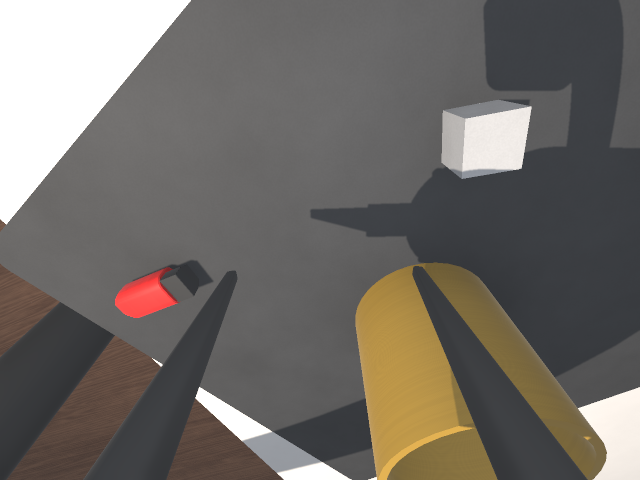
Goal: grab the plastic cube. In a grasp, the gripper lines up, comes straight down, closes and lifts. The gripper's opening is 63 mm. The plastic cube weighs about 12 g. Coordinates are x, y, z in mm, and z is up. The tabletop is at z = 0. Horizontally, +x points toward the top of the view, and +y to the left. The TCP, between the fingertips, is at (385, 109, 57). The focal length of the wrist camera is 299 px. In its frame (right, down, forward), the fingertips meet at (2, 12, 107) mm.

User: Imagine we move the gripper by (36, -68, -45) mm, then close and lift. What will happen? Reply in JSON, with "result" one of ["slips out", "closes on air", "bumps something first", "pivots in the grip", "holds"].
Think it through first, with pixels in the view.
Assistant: Open fingertips: (408, 143) and (556, 139)
Their height above the table: 12 mm
Way in: clear.
The fingers overlap it by 12 mm from their tips.
Width at the pads: 23 mm
Once gripped, the pads press on it about 10° from head-on.
Weight: about 12 g
Center of mass: (480, 138), 1 mm horizontally from the middle of where it's gripped
The pads can hold that.
Answer: {"result": "holds"}
